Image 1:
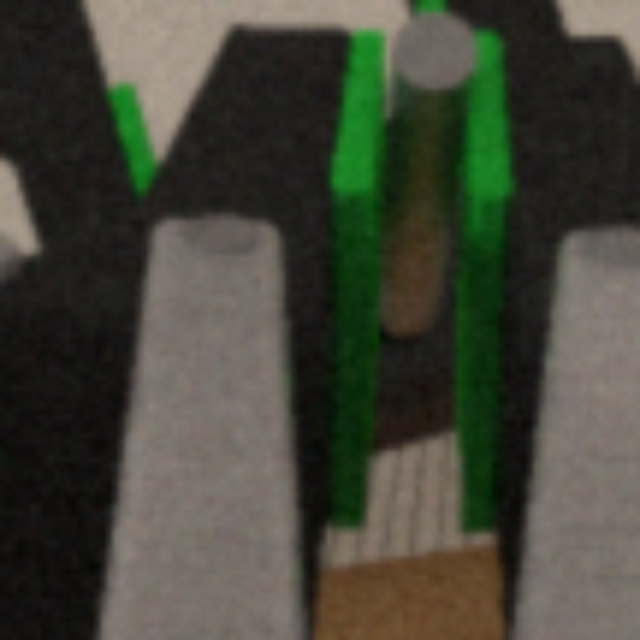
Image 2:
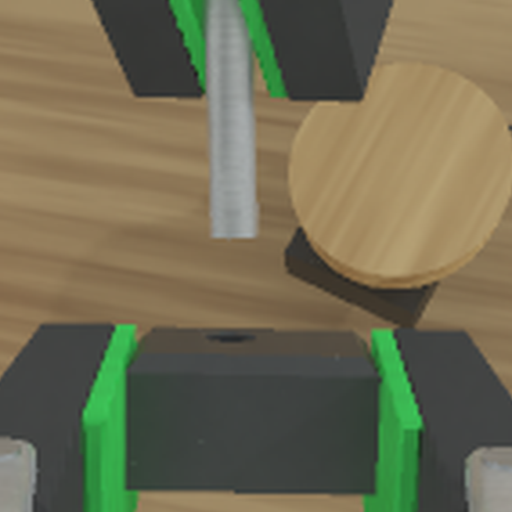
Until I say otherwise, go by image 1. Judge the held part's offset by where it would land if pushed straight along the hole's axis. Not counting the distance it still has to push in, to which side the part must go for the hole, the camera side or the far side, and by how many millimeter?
To the far side, 3 mm.

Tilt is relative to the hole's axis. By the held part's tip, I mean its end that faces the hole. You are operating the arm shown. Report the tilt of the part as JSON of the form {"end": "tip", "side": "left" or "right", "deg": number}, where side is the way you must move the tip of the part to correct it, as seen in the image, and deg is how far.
{"end": "tip", "side": "right", "deg": 2}
